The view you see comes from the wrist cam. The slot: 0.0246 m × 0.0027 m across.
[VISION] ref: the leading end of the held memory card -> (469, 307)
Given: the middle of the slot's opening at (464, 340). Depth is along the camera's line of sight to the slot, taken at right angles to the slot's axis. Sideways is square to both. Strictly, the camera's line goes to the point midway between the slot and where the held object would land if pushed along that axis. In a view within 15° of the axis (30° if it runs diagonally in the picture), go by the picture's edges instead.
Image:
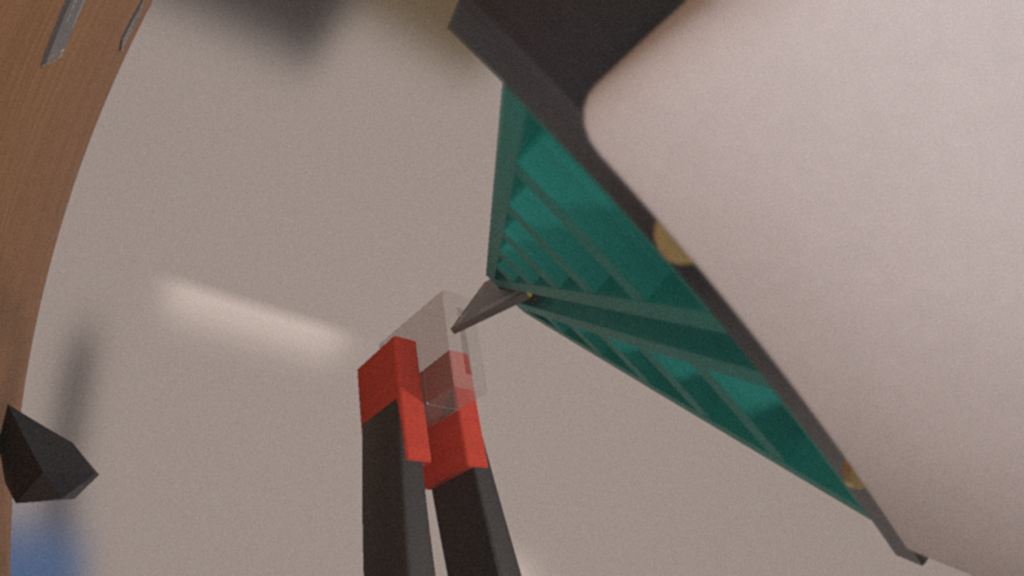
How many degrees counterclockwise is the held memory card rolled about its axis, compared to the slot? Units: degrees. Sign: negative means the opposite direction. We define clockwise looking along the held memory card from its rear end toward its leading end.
-35
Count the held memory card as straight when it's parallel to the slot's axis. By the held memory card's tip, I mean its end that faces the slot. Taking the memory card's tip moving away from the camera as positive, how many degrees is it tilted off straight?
7°
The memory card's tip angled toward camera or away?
away
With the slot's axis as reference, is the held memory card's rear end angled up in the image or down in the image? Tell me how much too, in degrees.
8° down
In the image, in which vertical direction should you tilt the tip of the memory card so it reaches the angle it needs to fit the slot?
Down
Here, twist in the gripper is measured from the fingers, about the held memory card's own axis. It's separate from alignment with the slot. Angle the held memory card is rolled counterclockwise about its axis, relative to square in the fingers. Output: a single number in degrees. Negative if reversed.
0
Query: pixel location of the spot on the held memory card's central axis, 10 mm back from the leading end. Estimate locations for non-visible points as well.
(491, 296)
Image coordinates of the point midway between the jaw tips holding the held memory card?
(509, 288)
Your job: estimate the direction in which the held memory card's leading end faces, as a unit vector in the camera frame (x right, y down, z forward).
[-0.68, 0.35, 0.65]
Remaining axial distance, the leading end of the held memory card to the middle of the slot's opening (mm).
10.3 mm
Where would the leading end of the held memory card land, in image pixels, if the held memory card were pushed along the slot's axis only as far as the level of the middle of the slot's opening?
(449, 322)
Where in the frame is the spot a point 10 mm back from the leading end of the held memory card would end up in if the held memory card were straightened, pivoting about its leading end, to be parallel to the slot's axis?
(490, 291)
